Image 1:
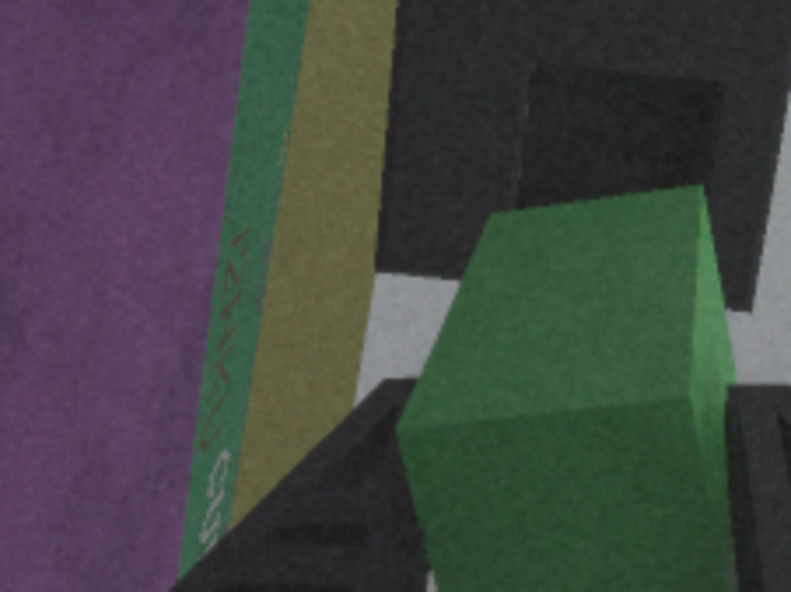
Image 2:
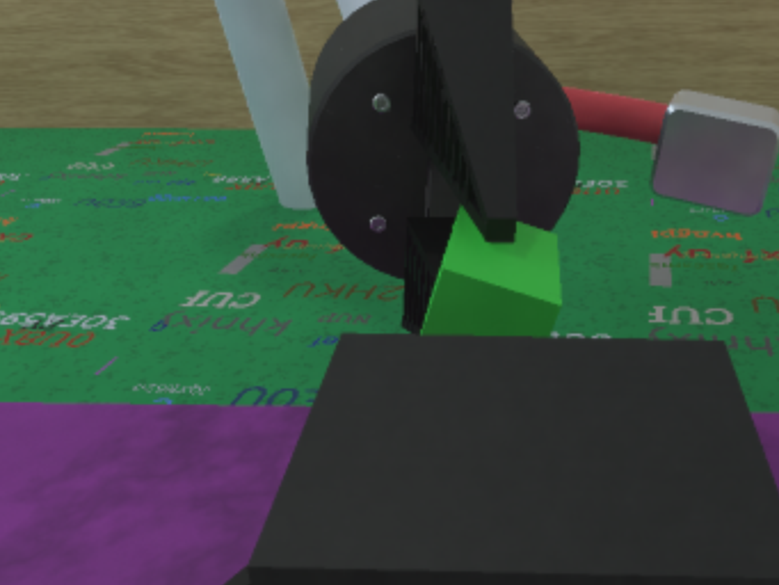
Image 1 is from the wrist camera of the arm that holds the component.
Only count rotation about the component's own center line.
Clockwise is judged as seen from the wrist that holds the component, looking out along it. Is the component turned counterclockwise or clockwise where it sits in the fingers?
counterclockwise
